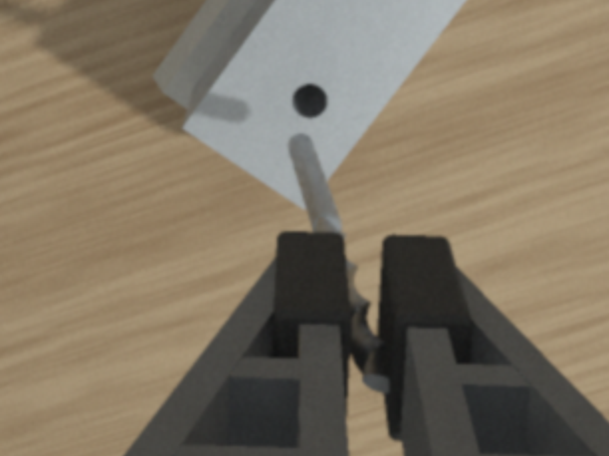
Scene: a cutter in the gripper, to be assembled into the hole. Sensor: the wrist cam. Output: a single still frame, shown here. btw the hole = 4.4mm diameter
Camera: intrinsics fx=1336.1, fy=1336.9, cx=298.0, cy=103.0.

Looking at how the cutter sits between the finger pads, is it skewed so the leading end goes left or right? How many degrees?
6 deg left
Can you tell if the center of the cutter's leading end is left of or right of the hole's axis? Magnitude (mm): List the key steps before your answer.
Leading end at (300, 144), hole at (309, 101)
Gap along the axis ≈ 8.1 mm
Pushed straight in, it lands at (300, 123)
Its miss has a component of 10.2 px left
Scale that way ≈ 8.13 px/mm
Offset = 10.2 / 8.13 = 1.3 mm
So: 1.3 mm left
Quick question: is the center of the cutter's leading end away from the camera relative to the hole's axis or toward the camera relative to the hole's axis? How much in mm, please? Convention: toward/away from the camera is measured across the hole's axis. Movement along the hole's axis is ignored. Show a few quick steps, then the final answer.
Leading end at (300, 144), hole at (309, 101)
Gap along the axis ≈ 8.1 mm
Pushed straight in, it lands at (300, 123)
Its miss has a component of 22.5 px away from the camera
Scale that way ≈ 7.76 px/mm
Offset = 22.5 / 7.76 = 2.9 mm
So: 2.9 mm away
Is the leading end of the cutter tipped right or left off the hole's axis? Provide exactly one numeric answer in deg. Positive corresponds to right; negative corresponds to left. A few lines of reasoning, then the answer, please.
Leading end at (300, 144)
50 mm back along its center line: (365, 341)
If it were straight, that would be at (300, 342)
The difference has a component of 65.2 px right
At about 12.21 px/mm, that's 65.2 / 12.21 = 5.3 mm
Its rear end leans asin(5.3 / 50) = 6° that way, so its leading end points left
So: -6
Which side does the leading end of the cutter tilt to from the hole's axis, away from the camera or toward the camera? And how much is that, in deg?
0 deg
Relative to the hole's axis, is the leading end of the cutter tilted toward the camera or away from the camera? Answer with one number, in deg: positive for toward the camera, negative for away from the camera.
0
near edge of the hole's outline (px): (309, 83)
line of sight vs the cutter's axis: 20 deg
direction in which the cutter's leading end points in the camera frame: [-0.11, -0.29, 0.95]
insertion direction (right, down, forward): [0.00, -0.29, 0.96]
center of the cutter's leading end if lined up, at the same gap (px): (310, 121)
